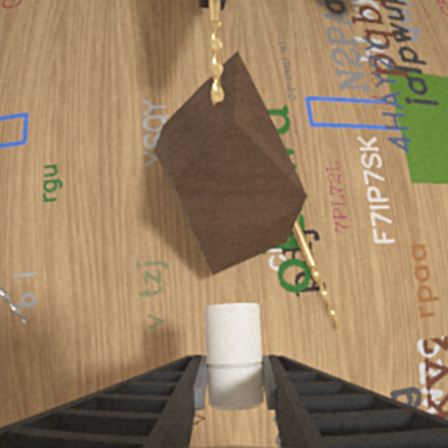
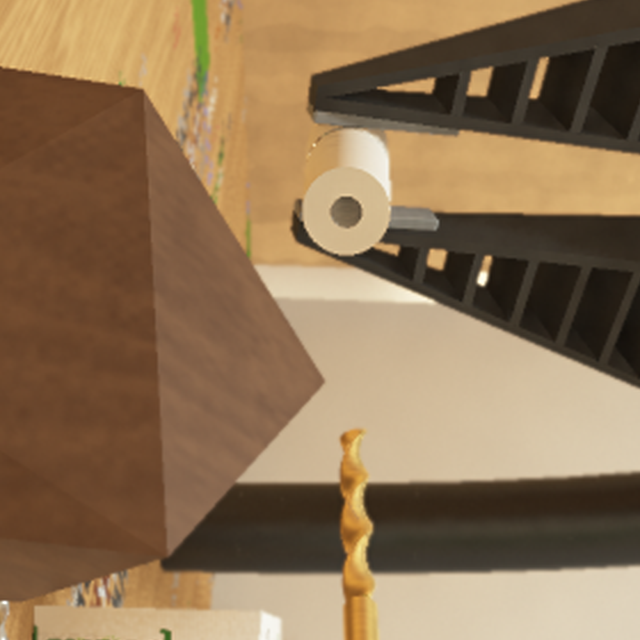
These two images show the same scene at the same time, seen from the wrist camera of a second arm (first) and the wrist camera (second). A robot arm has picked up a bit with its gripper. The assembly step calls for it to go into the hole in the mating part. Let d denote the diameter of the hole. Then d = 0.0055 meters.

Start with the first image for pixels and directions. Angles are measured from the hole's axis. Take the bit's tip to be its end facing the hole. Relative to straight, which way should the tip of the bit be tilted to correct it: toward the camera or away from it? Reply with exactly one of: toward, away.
toward
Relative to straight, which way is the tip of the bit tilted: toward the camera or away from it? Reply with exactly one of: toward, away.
away
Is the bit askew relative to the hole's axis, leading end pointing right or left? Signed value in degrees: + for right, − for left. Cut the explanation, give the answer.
0
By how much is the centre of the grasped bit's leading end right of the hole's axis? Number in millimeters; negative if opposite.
-1
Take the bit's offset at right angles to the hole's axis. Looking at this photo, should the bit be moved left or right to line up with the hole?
It should be moved right.
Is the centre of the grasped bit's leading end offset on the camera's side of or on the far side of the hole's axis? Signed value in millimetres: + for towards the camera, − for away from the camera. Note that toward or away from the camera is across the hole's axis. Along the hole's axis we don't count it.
2
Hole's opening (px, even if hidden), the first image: [231, 305]
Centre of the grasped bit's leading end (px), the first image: [217, 103]
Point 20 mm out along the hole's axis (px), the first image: [228, 234]
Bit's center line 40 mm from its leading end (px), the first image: [214, 7]
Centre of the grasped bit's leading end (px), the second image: [352, 434]
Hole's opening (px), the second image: [346, 212]
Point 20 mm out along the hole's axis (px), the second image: [345, 270]
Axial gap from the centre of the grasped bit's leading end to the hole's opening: 61 mm
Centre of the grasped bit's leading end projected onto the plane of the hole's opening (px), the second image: [354, 221]
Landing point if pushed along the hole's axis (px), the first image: [226, 305]
